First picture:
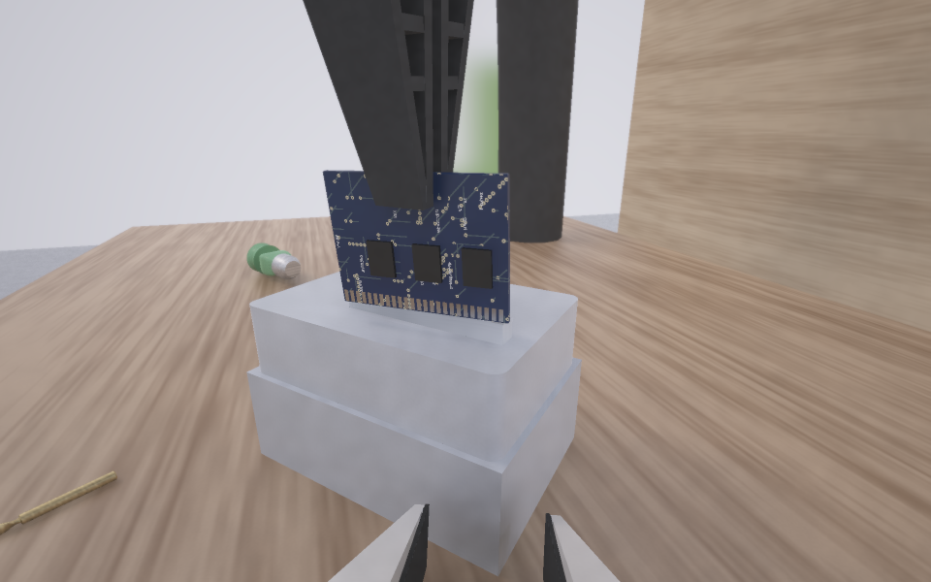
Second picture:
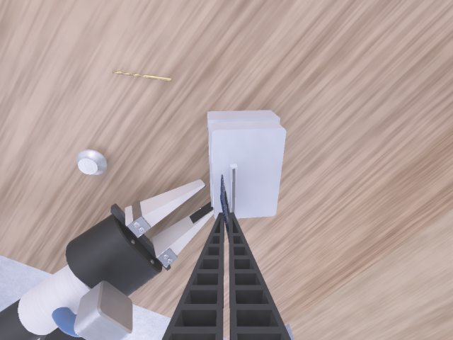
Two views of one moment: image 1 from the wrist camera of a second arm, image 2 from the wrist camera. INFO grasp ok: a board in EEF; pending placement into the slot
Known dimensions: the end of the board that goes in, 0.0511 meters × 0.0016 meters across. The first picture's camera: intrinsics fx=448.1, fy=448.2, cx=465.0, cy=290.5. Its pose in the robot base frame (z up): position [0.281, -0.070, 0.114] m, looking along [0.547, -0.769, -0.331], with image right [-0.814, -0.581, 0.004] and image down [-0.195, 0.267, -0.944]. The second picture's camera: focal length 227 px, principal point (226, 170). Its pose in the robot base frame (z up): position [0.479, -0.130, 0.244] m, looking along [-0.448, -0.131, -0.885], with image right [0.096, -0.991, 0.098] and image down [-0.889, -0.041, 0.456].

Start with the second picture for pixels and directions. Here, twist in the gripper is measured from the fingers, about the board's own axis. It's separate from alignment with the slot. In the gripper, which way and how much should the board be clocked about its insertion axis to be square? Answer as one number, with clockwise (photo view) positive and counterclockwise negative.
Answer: 8.8°
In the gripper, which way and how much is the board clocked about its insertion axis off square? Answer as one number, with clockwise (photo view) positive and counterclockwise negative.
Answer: -8.8°
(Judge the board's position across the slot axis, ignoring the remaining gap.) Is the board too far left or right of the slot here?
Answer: left
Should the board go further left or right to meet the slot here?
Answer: right
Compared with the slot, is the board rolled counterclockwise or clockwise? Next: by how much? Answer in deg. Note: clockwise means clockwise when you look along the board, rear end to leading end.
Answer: Counterclockwise, 8.8°
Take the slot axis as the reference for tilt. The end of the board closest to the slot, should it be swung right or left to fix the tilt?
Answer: It should be swung left.
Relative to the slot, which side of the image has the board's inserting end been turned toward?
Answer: Right
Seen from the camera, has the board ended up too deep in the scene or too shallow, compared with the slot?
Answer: Too deep
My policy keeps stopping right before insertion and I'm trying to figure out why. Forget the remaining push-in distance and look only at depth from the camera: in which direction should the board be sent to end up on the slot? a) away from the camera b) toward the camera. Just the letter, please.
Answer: b
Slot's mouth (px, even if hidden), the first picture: (423, 302)
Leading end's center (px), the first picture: (422, 310)
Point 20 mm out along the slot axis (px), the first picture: (421, 237)
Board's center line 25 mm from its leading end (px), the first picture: (414, 224)
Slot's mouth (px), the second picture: (233, 193)
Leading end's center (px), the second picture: (226, 198)
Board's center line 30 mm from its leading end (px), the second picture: (226, 218)
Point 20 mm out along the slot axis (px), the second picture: (236, 206)
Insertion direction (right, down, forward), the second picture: [-0.10, -0.46, 0.88]
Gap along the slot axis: 0.6 mm
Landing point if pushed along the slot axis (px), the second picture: (226, 197)
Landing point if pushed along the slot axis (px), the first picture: (422, 312)
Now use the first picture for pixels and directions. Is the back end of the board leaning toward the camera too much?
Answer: Yes
